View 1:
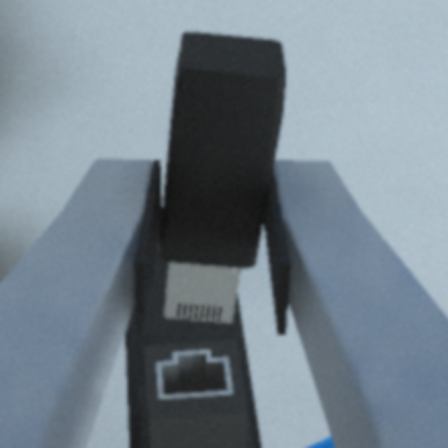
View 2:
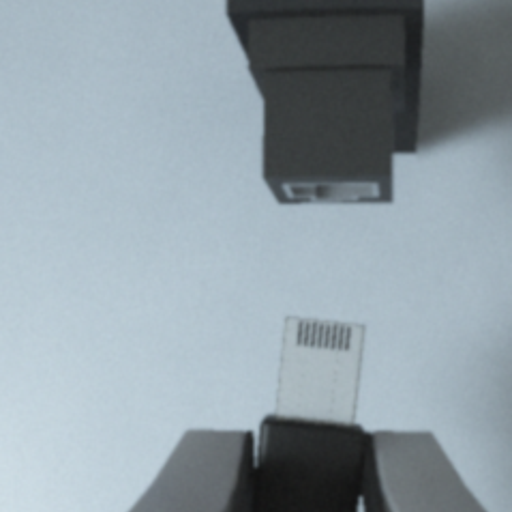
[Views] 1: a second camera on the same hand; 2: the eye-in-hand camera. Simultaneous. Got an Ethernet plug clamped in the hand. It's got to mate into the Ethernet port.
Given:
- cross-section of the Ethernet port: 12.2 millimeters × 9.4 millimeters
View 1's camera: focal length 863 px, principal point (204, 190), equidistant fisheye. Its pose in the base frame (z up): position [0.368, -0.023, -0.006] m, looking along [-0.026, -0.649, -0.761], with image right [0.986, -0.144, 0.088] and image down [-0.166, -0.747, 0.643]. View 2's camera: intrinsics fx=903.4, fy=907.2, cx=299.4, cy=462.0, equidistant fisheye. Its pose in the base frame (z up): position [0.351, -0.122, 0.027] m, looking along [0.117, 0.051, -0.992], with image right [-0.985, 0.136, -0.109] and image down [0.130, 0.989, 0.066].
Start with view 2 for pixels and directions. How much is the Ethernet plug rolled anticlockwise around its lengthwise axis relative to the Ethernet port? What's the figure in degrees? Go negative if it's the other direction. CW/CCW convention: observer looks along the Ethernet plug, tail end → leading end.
-6
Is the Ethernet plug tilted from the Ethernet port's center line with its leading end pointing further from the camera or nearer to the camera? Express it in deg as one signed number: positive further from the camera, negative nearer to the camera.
-3
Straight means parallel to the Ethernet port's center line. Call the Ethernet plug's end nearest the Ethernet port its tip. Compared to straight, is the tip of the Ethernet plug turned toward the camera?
Yes
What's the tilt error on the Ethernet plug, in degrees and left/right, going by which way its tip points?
6° right
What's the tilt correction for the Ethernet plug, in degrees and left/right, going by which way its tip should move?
6° left
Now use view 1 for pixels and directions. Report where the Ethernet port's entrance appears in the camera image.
(194, 378)
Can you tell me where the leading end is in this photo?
(198, 307)
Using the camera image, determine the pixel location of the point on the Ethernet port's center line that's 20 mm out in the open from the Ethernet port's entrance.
(192, 308)
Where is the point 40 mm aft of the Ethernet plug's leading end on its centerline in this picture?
(225, 112)
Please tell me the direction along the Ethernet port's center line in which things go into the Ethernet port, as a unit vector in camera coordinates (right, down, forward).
[0.00, 0.76, 0.65]
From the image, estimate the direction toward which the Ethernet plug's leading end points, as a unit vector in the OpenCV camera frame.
[-0.10, 0.80, 0.59]
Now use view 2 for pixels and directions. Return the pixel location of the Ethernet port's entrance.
(331, 190)
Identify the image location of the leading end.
(325, 321)
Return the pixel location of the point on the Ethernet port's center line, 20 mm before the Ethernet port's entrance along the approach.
(331, 322)
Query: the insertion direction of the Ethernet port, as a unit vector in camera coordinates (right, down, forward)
[0.01, -1.00, -0.07]
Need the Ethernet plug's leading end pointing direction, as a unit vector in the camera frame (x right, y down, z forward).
[0.11, -0.99, -0.13]
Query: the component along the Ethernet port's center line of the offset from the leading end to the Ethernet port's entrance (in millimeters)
20 mm
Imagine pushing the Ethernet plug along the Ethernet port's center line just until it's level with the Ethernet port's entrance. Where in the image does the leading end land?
(325, 191)
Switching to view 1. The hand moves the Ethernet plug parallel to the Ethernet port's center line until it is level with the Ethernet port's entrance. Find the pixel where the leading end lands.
(198, 376)
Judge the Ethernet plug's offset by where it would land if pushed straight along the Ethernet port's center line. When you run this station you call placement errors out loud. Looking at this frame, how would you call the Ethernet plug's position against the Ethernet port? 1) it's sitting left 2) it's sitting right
2
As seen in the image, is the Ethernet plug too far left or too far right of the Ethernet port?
Too far right
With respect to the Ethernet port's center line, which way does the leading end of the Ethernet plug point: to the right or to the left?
Left
